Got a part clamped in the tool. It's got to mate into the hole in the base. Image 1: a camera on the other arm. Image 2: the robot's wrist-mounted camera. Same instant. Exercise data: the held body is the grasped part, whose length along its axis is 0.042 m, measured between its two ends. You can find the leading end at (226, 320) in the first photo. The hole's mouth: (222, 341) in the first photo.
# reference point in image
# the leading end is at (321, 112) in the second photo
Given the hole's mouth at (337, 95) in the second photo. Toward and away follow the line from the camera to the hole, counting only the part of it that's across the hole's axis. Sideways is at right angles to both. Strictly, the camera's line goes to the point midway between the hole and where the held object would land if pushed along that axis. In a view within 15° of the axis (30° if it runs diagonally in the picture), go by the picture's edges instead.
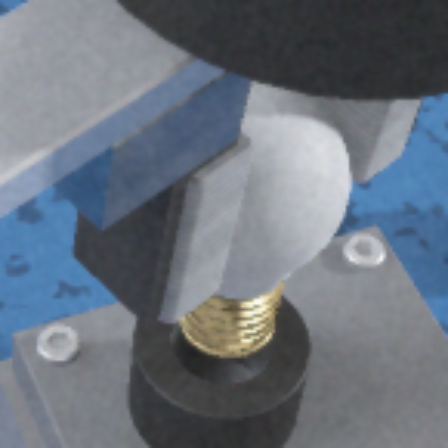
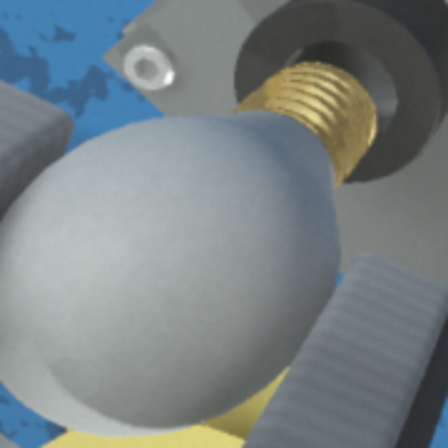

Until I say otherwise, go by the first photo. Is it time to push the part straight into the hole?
Yes. It's lined up and straight, so push it straight in.
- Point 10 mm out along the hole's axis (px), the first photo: (229, 298)
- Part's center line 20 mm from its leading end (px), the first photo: (241, 228)
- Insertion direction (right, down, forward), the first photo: [-0.09, 0.62, 0.78]
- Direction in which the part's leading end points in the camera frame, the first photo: [-0.09, 0.62, 0.78]
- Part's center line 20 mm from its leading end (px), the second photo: (236, 203)
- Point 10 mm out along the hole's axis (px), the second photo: (303, 131)
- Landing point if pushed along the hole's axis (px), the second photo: (337, 95)
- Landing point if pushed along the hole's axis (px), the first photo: (222, 341)

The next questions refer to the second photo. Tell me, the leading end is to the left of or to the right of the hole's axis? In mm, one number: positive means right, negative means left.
0.0
